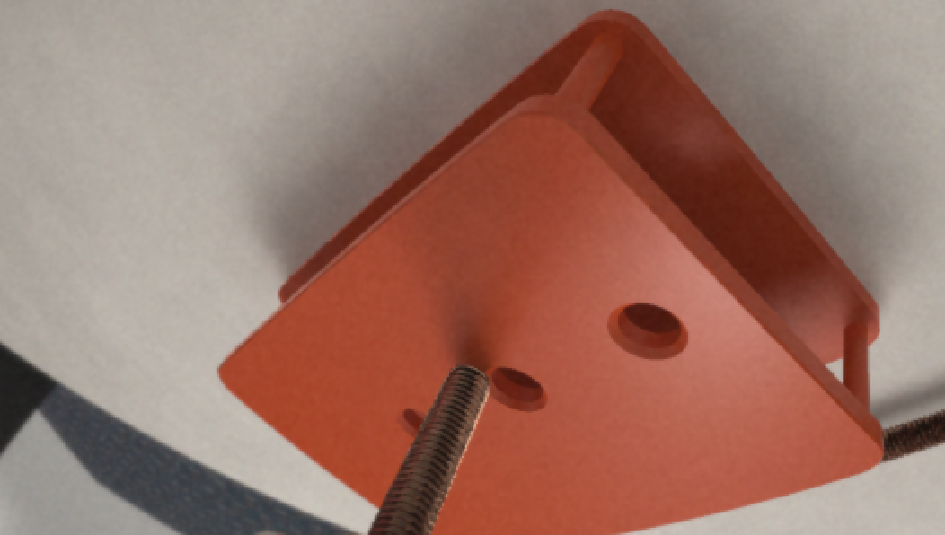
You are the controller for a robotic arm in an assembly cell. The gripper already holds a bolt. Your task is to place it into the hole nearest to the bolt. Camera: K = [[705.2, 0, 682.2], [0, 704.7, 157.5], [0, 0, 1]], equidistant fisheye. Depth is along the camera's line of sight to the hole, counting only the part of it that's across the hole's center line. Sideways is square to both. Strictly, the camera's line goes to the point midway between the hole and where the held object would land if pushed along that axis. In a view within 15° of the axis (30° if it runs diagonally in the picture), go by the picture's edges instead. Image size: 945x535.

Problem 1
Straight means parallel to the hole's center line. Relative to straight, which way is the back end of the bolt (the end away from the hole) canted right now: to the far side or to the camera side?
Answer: Camera side
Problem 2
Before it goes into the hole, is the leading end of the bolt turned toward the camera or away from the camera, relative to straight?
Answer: away
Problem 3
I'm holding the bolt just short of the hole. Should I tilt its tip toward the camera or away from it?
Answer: Toward the camera.
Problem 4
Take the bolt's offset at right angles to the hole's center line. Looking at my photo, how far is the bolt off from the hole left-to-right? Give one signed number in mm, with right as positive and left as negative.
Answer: -7.6 mm
